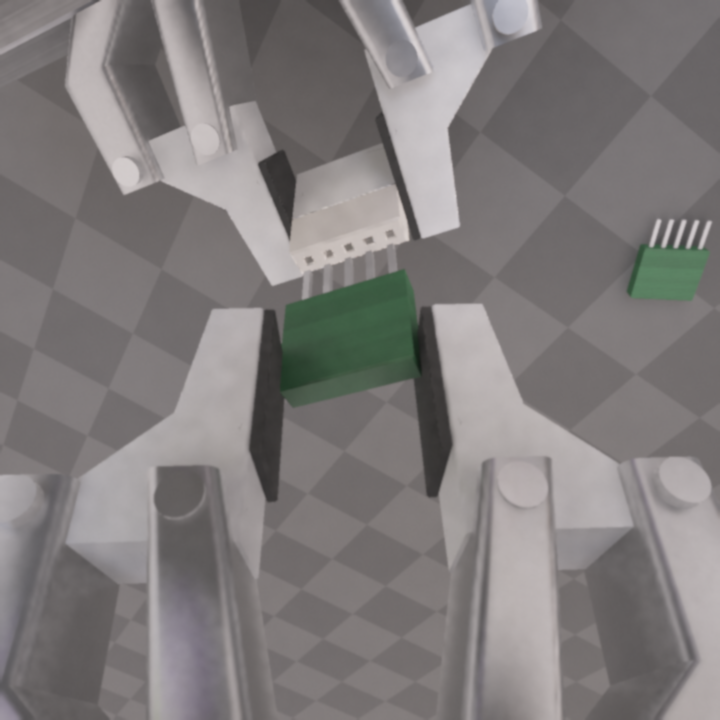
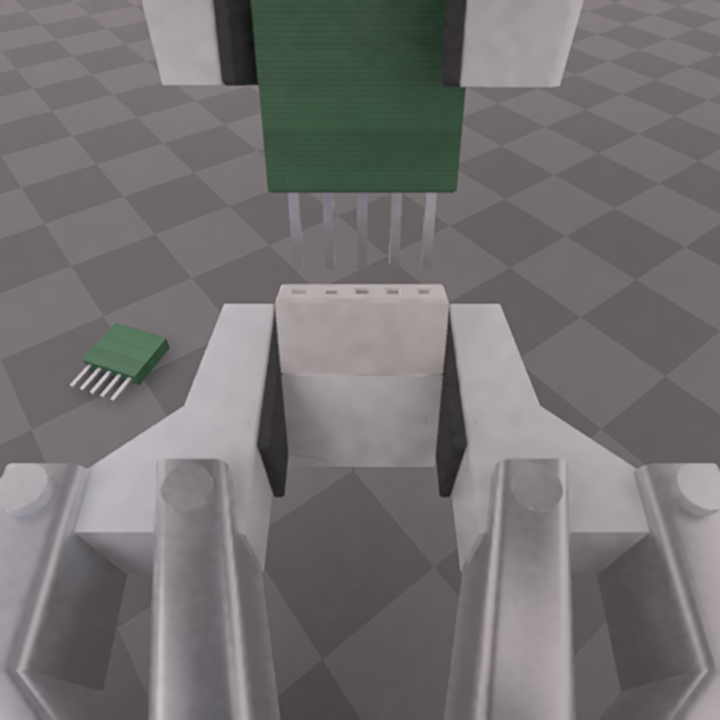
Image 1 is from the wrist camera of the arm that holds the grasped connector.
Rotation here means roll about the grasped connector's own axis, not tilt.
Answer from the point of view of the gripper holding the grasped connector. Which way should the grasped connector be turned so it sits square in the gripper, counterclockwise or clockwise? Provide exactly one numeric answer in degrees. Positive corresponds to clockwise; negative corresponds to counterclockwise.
21
